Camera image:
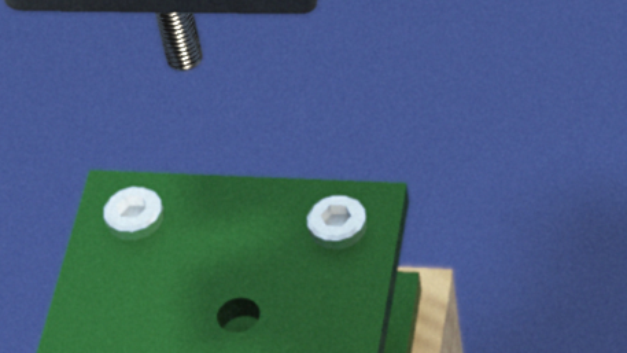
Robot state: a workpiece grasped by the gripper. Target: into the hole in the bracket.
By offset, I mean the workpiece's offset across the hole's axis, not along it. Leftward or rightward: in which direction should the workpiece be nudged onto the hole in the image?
Leftward
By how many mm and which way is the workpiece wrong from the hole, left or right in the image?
1 mm right
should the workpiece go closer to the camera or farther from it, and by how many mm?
closer to the camera, 3 mm
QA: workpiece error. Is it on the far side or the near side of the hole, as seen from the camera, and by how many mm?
Far side, 3 mm
